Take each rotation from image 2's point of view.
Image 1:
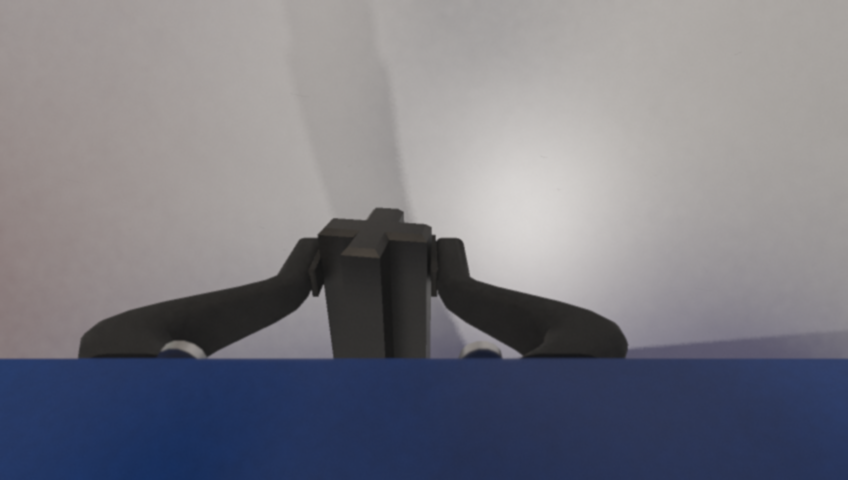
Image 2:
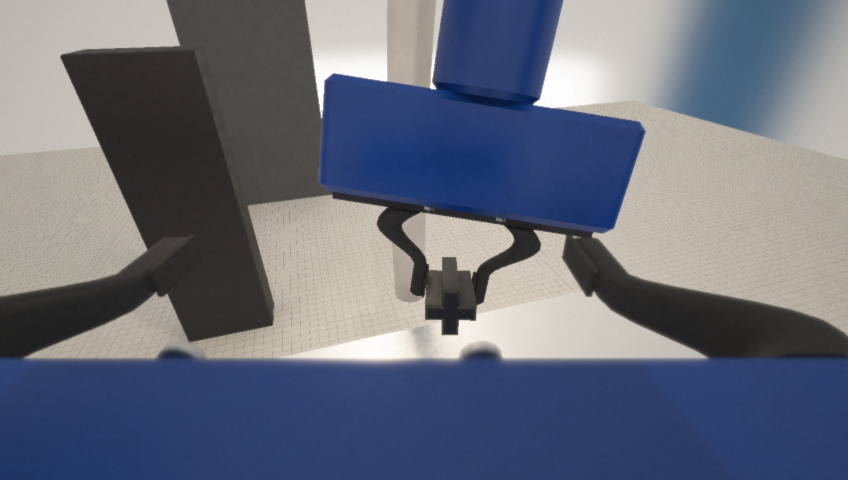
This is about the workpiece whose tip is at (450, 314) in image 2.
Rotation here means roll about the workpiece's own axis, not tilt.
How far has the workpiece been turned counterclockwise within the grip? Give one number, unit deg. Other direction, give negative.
+9
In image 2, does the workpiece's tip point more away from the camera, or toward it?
toward
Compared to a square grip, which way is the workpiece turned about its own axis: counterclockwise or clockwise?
counterclockwise
